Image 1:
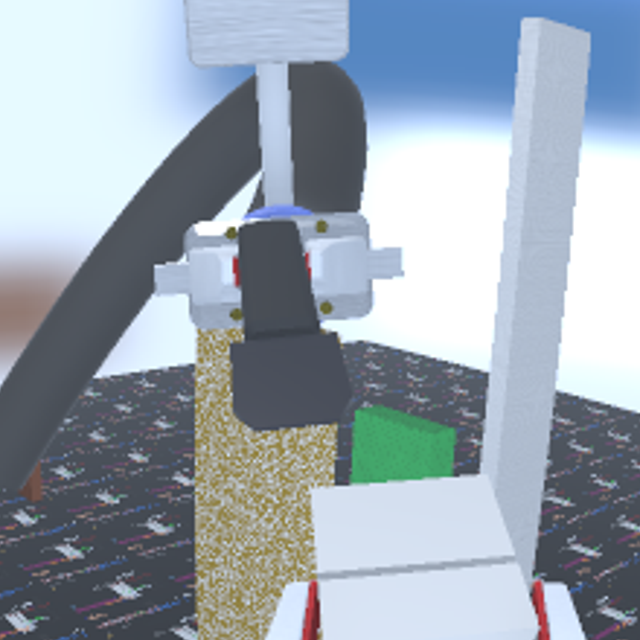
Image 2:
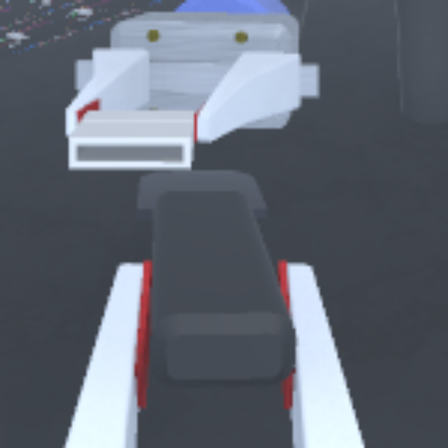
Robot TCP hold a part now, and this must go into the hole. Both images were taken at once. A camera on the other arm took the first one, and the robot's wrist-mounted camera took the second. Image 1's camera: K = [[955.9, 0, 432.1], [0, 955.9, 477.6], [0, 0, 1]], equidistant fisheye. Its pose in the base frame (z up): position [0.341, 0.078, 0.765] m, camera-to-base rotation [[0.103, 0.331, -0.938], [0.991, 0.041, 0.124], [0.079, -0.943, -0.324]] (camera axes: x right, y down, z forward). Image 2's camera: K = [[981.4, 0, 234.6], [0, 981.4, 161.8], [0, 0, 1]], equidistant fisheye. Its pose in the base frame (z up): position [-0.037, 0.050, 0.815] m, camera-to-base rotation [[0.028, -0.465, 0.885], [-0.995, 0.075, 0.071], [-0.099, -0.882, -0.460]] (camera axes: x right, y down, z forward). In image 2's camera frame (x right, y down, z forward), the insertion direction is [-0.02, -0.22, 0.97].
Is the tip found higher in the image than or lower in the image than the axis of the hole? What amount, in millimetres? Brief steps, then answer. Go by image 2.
Tip at (195, 172), hole at (129, 153)
Gap along the axis ≈ 25.8 mm
Pushed straight in, it lands at (198, 148)
Its miss has a component of 4.1 px up in the image
Scale that way ≈ 3.87 px/mm
Offset = 4.1 / 3.87 = 1.1 mm
Final answer: 1.1 mm higher
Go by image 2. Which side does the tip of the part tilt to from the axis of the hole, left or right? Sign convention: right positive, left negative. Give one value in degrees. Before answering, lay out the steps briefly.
Tip at (195, 172)
50 mm back along its center line: (204, 231)
If it were straight, that would be at (189, 238)
The difference has a component of 15.3 px right
At about 5.63 px/mm, that's 15.3 / 5.63 = 2.7 mm
Its rear end leans asin(2.7 / 50) = 3° that way, so its tip points left
Final answer: -3
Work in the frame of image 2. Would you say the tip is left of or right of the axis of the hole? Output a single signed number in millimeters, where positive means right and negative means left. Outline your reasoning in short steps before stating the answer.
Tip at (195, 172), hole at (129, 153)
Gap along the axis ≈ 25.8 mm
Pushed straight in, it lands at (198, 148)
Its miss has a component of 68.7 px right
Scale that way ≈ 3.94 px/mm
Offset = 68.7 / 3.94 = 17.4 mm
Final answer: +17.4
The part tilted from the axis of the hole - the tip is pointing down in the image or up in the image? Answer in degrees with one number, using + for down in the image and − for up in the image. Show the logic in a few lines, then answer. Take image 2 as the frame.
Tip at (195, 172)
50 mm back along its center line: (204, 231)
If it were straight, that would be at (189, 238)
The difference has a component of 6.7 px up in the image
At about 5.38 px/mm, that's 6.7 / 5.38 = 1.2 mm
Its rear end leans asin(1.2 / 50) = 1° that way, so its tip points down in the image
Final answer: +1
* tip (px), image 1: (296, 425)
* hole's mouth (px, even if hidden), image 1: (399, 499)
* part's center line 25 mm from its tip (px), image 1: (287, 365)
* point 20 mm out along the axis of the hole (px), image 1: (387, 439)
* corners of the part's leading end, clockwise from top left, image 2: (158, 171), (232, 170), (232, 174), (159, 175)
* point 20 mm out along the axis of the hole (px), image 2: (121, 171)
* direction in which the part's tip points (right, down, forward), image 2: [-0.07, -0.20, 0.98]
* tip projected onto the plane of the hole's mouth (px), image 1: (301, 501)
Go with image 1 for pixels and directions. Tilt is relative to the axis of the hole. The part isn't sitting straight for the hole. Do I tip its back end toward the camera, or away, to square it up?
Away
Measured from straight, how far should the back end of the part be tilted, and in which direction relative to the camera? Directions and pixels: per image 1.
2°, away from the camera
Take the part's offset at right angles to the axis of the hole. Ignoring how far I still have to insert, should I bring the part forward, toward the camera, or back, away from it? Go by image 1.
I should bring it back.
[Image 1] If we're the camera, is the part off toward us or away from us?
toward us
